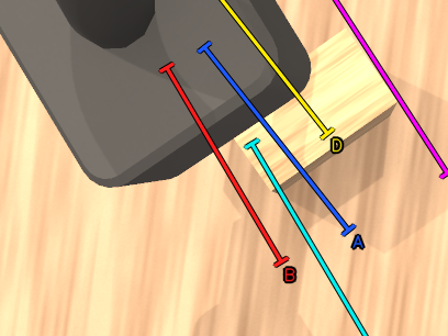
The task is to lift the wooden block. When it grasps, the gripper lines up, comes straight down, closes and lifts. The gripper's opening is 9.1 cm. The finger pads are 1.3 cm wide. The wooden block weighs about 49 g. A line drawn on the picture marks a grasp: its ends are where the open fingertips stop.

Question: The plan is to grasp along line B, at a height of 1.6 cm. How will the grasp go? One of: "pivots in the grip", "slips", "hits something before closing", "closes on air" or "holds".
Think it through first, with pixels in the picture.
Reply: Open fingertips: [166, 67] and [281, 261]
Way in: clear.
Between the pads: nothing. They close 0.3 cm to the side of it.
Answer: closes on air
